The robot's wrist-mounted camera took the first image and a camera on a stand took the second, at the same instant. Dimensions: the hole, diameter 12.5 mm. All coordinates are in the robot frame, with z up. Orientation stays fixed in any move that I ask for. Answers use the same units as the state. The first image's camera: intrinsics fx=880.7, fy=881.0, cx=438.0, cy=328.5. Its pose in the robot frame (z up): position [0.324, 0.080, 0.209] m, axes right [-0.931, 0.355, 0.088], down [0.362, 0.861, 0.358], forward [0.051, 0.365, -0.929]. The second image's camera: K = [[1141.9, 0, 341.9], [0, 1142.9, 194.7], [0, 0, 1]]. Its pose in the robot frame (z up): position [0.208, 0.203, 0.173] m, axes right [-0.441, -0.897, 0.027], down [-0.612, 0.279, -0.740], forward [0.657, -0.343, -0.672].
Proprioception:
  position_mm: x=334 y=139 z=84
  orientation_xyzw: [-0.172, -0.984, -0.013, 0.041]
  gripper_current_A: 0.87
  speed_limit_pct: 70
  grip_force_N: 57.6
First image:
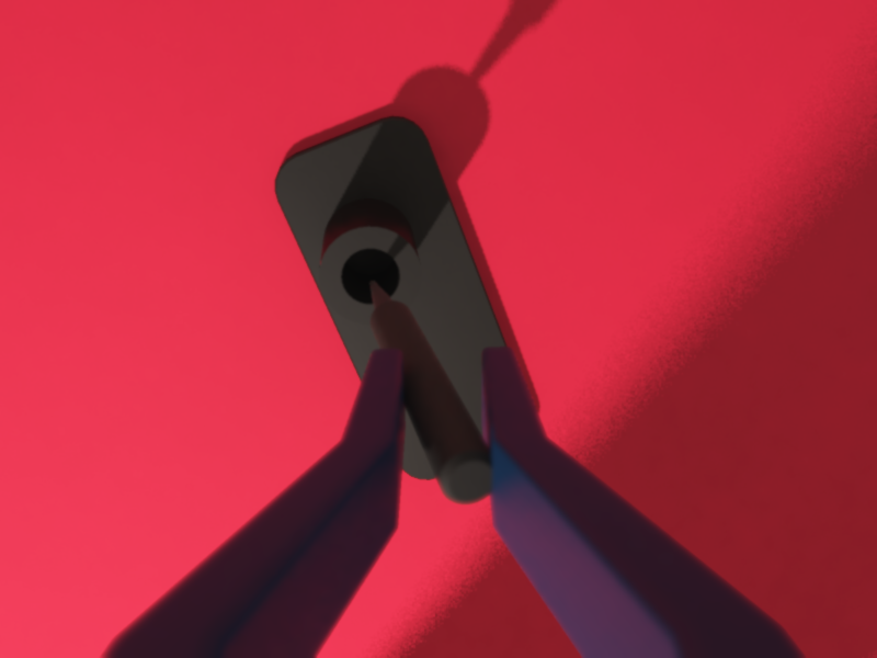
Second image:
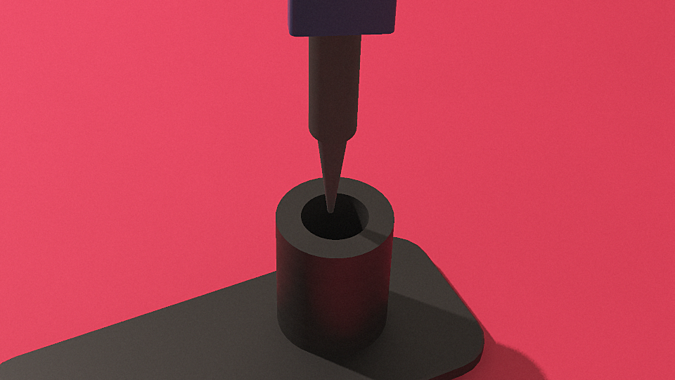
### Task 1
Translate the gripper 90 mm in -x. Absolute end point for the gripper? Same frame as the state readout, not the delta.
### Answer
x=244 y=139 z=84
